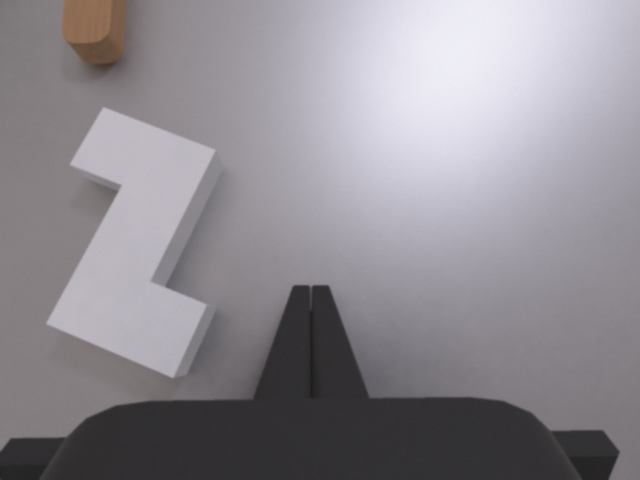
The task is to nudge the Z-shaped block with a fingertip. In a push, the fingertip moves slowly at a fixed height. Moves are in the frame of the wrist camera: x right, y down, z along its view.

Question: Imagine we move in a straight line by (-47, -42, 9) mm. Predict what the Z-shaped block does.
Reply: It slides, and turns counterclockwise by about 20° (seen from above).

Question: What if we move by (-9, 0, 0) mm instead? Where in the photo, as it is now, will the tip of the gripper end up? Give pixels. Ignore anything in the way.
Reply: (285, 305)

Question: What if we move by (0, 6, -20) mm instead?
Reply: (309, 335)
